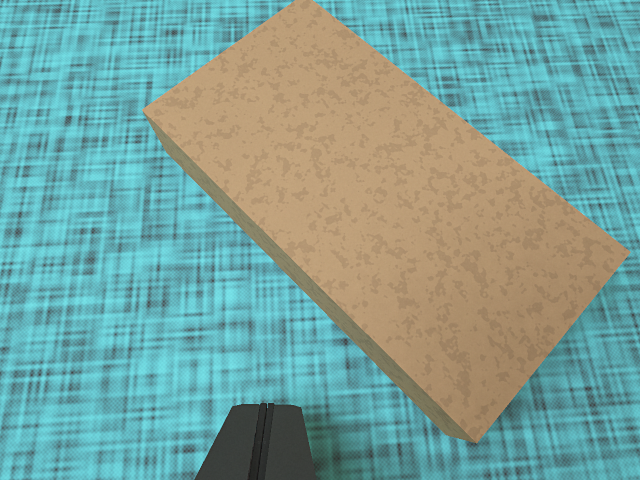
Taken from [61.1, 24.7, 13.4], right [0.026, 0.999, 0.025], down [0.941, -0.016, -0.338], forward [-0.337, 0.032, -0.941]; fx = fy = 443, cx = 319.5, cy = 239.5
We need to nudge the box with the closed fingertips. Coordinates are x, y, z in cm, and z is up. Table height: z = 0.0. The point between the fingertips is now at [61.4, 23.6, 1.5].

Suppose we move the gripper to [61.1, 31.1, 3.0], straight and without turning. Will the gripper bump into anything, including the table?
Yes.
